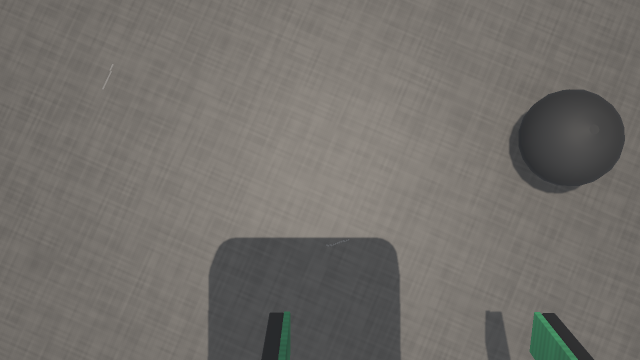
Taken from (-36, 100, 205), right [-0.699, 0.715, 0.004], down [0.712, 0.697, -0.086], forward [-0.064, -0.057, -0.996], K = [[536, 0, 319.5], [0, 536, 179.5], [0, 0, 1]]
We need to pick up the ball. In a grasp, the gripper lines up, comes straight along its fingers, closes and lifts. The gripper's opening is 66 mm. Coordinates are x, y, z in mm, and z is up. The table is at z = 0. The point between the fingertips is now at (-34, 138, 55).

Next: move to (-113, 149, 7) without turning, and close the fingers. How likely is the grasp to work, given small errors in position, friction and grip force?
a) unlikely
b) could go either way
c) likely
b

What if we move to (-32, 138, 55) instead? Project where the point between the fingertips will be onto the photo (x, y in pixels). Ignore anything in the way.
(407, 335)

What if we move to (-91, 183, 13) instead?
(594, 280)

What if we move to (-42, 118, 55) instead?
(378, 256)

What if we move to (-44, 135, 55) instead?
(428, 293)

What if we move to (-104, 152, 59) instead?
(624, 182)
